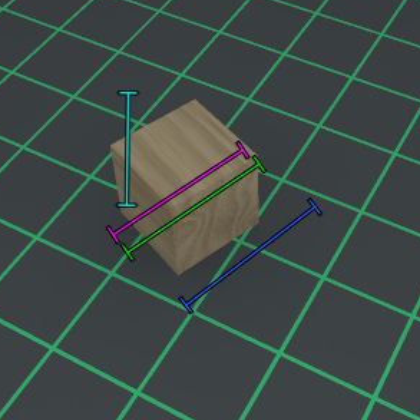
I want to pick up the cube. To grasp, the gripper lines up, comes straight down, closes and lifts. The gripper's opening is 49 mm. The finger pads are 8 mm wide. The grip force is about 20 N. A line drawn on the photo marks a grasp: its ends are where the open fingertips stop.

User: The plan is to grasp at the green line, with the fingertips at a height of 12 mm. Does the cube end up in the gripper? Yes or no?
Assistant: Yes
